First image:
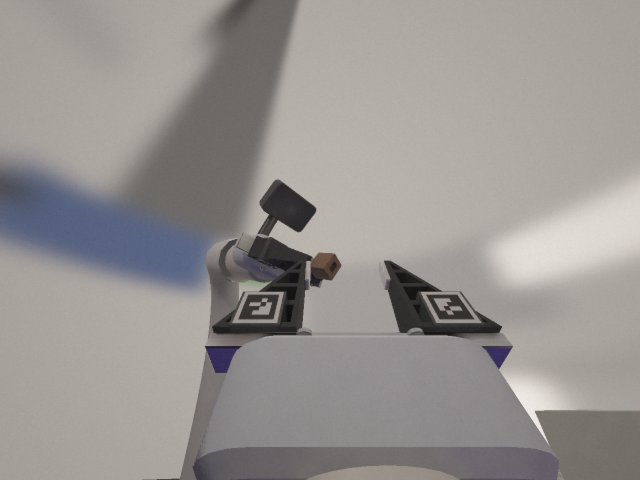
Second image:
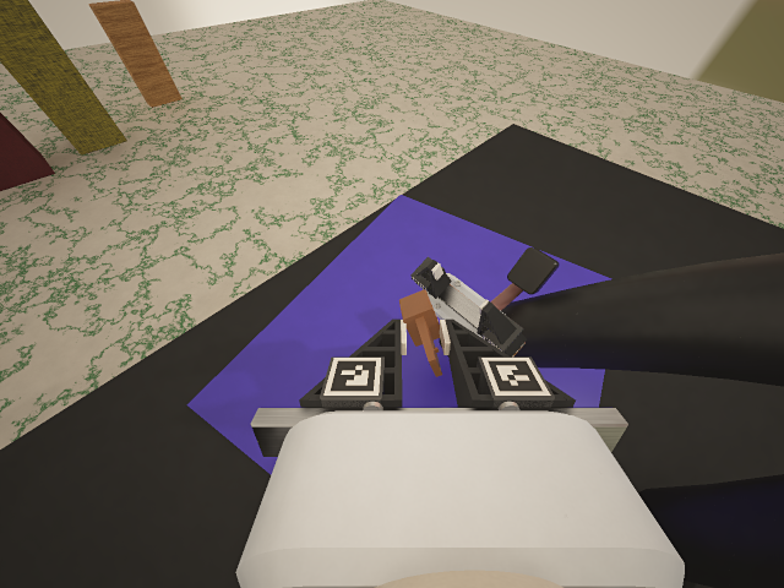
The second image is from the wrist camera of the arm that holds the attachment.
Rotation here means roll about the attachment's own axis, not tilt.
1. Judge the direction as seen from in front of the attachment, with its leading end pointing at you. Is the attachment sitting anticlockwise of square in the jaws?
no
